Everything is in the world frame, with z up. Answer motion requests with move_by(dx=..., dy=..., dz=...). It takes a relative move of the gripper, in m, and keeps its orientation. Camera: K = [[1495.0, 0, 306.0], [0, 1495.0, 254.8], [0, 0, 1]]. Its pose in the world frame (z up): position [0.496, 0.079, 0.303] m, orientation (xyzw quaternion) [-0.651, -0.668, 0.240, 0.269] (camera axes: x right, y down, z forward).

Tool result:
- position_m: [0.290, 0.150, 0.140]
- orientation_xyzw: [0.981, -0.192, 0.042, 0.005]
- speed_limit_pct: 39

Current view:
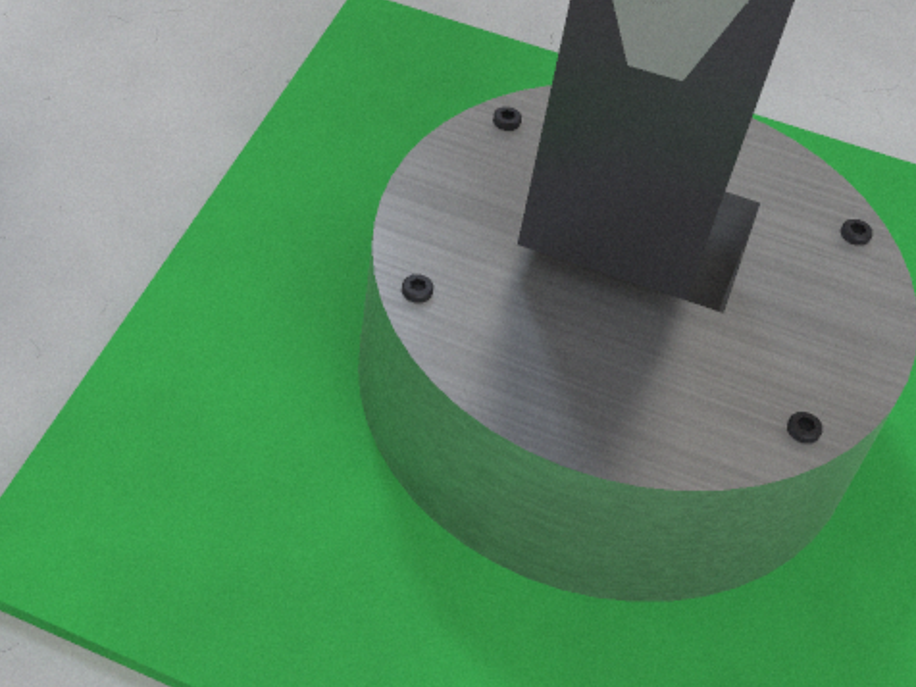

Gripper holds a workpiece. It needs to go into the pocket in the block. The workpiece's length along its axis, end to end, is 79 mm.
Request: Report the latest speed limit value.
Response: 39%
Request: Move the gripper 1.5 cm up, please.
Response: move_by(dx=0.000, dy=0.000, dz=0.015)
